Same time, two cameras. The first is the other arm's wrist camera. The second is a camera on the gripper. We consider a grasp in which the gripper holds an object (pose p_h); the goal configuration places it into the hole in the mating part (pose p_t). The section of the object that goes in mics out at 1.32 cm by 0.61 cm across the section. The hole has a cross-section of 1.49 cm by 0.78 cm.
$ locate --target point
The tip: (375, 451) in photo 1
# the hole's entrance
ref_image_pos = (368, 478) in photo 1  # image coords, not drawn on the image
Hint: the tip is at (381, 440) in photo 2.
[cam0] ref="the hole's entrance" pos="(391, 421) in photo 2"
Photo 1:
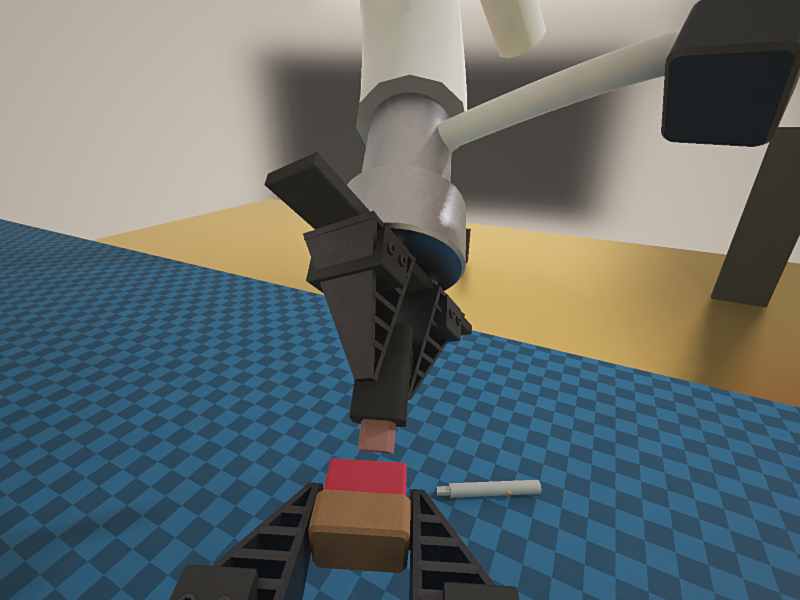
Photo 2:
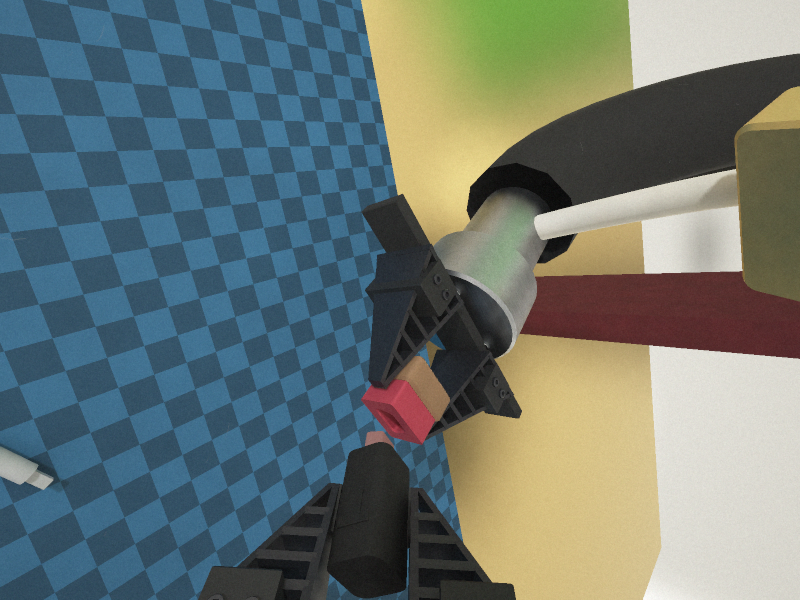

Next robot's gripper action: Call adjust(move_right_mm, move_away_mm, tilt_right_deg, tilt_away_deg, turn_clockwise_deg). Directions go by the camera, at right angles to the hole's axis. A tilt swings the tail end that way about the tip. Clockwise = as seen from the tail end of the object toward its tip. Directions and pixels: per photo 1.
adjust(-1.2, 2.6, 1, 33, -1)
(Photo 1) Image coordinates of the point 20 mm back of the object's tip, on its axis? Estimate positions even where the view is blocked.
(381, 395)
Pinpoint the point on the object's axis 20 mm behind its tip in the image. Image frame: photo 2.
(376, 488)
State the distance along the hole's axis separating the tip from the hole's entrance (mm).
9.2 mm
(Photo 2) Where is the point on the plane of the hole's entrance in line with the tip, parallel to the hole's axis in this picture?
(394, 420)
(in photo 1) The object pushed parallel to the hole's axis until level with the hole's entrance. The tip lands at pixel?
(372, 474)
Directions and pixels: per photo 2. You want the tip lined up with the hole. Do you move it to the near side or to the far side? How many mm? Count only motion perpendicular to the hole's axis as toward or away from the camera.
Far side, 2.8 mm
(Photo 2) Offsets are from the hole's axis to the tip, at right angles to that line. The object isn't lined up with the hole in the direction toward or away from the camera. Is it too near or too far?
Too near
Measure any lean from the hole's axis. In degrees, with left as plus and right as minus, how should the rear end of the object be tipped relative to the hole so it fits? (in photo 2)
+20°
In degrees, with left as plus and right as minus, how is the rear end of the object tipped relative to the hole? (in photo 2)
-20°
